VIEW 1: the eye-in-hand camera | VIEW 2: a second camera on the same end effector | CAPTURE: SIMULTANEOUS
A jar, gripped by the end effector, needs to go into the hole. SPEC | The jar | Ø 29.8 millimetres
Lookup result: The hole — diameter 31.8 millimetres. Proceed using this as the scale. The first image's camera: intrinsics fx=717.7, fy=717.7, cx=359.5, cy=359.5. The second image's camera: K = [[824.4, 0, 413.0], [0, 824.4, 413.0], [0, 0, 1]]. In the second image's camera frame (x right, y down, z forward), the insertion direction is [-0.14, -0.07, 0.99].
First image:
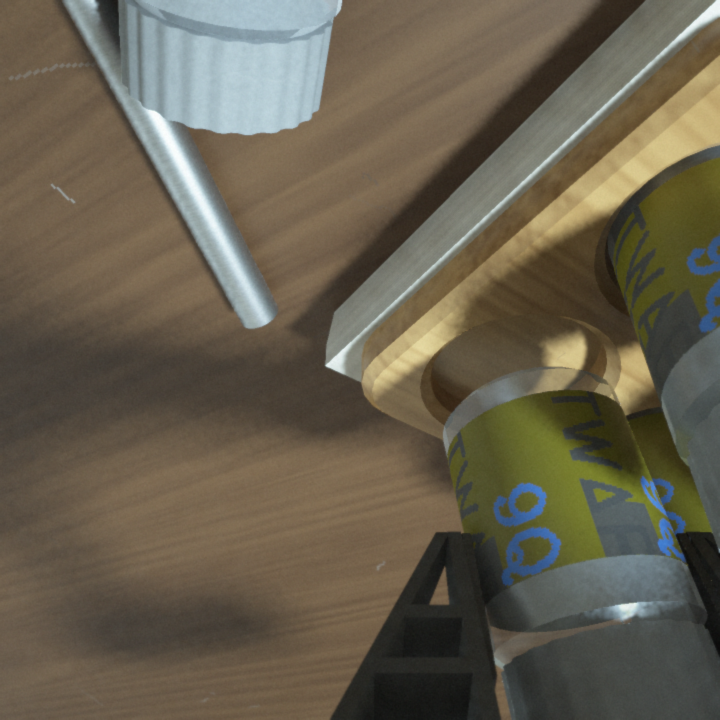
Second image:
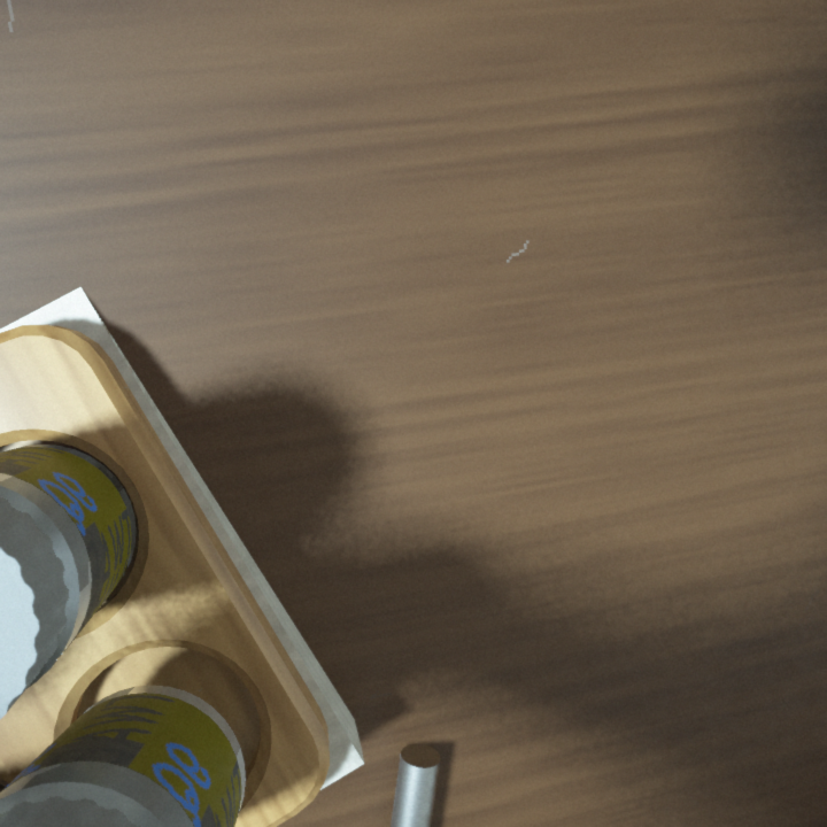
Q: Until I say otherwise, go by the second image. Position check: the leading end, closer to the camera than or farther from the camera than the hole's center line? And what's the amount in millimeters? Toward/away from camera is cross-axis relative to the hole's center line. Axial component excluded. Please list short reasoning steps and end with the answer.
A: The second image: leading end at (153, 775), hole at (164, 743)
The first image: leading end at (526, 412), hole at (519, 383)
Let g be the gap along the axis, d the offset away from the second image's camera, and s the offset to the right in the second image
s ≈ 0.1 mm
In the second image it looks 4.9 mm out along the axis: 0.45 g + 0.9 d = 4.9
In the first image it looks 5.0 mm out along the axis: 0.79 g - 0.61 d - 0.11 s = 5.0
Solving: g = 7.6 mm, d = 1.6 mm
So: Farther, 1.6 mm
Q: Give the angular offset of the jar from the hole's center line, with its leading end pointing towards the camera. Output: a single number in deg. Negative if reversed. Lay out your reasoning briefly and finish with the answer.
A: If it were straight, the jar would be seen about 28° from end-on
It's seen about 25° from end-on
Its tail end leans 28 - 25 = 3° closer to the camera, so its leading end points farther from the camera
So: -3
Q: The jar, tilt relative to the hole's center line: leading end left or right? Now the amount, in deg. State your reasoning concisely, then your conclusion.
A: Leading end at (153, 775)
10 mm back along its center line: (135, 803)
If it were straight, that would be at (141, 809)
The difference has a component of 7.9 px left
At about 6.91 px/mm, that's 7.9 / 6.91 = 1.1 mm
Its tail end leans asin(1.1 / 10) = 6° that way, so its leading end points right
So: Right, 6°
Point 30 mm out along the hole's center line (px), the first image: (547, 535)
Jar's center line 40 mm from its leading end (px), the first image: (601, 651)
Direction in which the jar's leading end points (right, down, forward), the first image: [-0.12, -0.78, 0.61]
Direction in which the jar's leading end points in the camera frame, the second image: [-0.05, 0.03, 1.00]
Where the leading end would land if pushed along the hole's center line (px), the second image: (161, 752)
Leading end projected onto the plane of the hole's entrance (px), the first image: (519, 377)
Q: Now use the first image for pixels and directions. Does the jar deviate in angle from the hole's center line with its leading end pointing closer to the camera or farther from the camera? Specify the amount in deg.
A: Closer, 5°
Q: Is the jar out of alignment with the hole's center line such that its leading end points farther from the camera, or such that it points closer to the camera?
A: Closer
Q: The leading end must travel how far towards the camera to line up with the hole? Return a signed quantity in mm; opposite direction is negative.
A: -1.7
